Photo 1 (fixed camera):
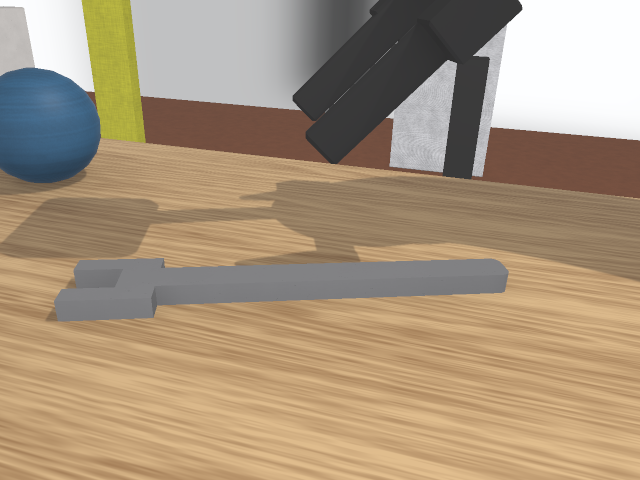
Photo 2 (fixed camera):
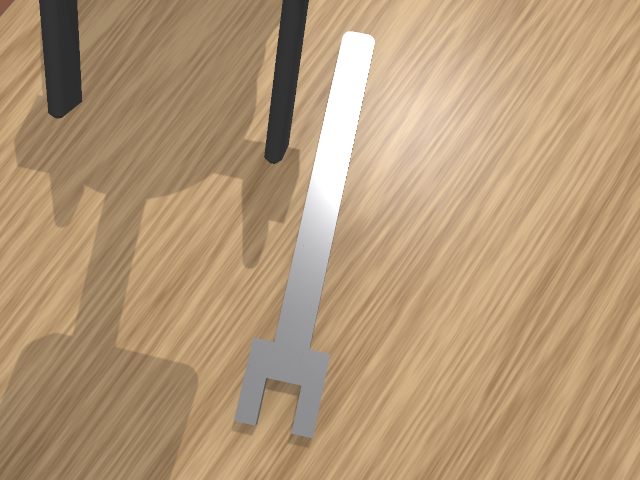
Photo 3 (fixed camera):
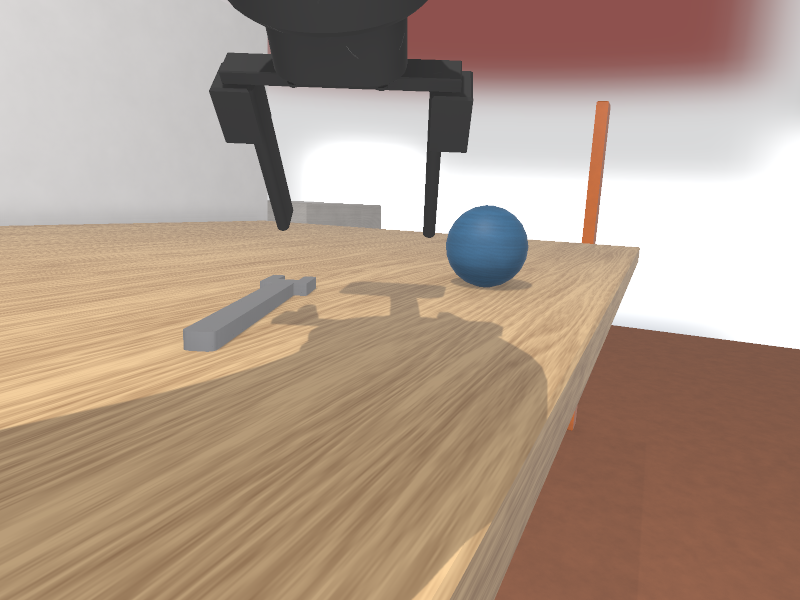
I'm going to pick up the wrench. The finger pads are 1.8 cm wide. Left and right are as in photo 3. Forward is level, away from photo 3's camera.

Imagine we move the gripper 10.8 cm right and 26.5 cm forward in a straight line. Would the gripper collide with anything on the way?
Yes.
